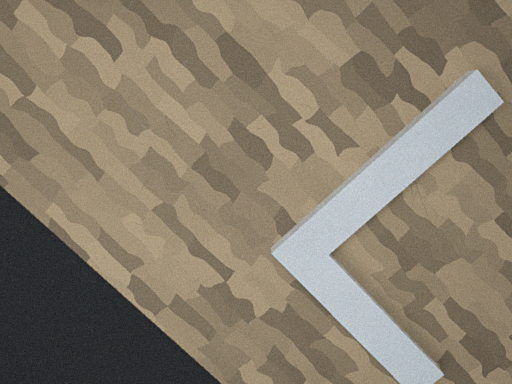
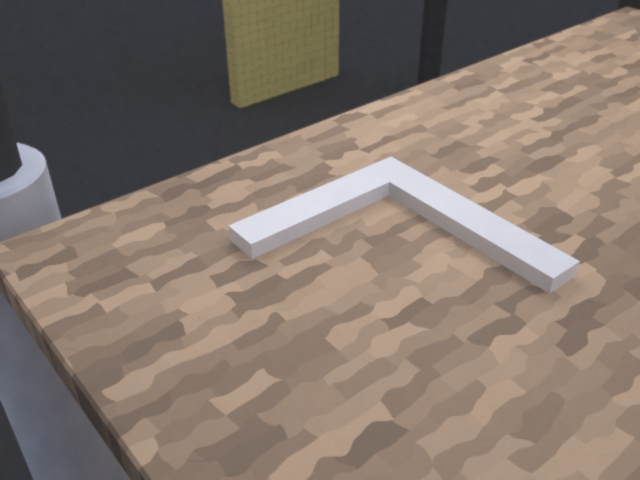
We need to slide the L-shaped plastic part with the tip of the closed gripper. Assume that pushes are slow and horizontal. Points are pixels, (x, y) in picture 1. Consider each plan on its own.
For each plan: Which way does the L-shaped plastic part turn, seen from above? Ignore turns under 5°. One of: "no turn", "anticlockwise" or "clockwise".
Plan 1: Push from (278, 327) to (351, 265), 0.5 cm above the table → no turn
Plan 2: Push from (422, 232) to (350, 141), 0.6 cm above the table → anticlockwise
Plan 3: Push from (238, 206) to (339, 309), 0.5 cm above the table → anticlockwise
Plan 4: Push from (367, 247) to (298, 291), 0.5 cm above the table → no turn
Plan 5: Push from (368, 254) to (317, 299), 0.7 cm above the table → no turn
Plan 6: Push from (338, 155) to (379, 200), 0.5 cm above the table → clockwise
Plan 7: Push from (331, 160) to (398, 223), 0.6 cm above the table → clockwise
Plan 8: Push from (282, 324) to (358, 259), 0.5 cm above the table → no turn
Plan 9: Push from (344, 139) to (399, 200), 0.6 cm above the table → clockwise
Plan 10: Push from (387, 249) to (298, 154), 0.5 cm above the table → no turn
